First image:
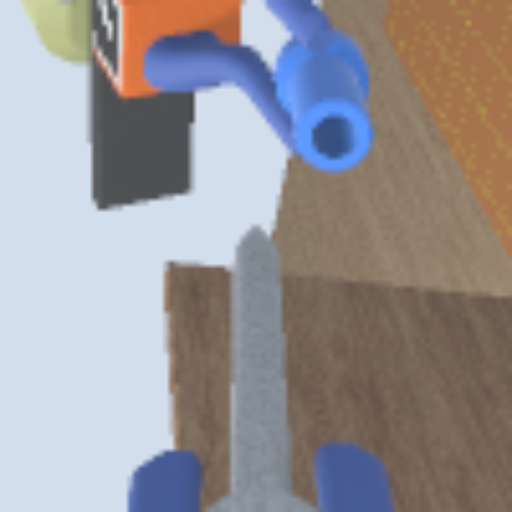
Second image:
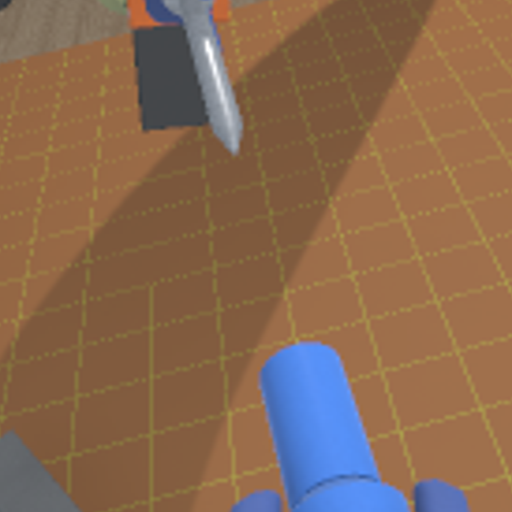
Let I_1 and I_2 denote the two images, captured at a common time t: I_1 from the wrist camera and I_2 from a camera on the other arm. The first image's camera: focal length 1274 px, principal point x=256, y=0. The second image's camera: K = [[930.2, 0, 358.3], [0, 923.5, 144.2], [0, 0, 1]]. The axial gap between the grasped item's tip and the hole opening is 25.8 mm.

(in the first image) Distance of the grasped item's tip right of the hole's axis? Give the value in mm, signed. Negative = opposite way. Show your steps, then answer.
Tip at x=256, y=226, hole at x=334, y=136
Gap along the axis ≈ 25.8 mm
Pushed straight in, it lands at x=250, y=121
Its miss has a component of 81.3 px left
Scale that way ≈ 9.42 px/mm
Offset = 81.3 / 9.42 = 8.6 mm
Final answer: -8.6
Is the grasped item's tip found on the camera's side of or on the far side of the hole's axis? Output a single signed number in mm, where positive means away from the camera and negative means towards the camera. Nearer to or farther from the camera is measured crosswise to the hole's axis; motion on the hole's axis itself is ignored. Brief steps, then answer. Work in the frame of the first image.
The first image: tip at x=256, y=226, hole at x=334, y=136
The second image: tip at x=235, y=152, hole at x=299, y=369
Let g be the gap along the axis, d the offset away from the first image's camera, and s the offset to the right in the first image
s ≈ -8.6 mm
In the first image it looks 6.1 mm out along the axis: 0.37 g + 0.92 d + 0.08 s = 6.1
In the second image it looks 25.6 mm out along the axis: 0.76 g - 0.2 d - 0.62 s = 25.6
Solving: g = 25.9 mm, d = -3.0 mm
Final answer: -3.0
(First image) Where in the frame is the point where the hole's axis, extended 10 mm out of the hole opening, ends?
x=343, y=173
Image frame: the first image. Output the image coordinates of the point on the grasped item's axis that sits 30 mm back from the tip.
x=259, y=428
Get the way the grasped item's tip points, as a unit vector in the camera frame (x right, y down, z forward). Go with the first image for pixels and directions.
[-0.01, -0.26, 0.97]
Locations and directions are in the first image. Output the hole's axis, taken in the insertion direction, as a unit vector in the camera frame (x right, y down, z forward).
[-0.02, -0.26, 0.96]
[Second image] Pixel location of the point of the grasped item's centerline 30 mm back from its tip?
x=199, y=29
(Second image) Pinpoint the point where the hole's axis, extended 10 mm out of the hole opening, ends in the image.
x=279, y=300
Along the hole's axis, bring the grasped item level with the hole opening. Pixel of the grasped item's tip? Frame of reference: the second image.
x=278, y=308
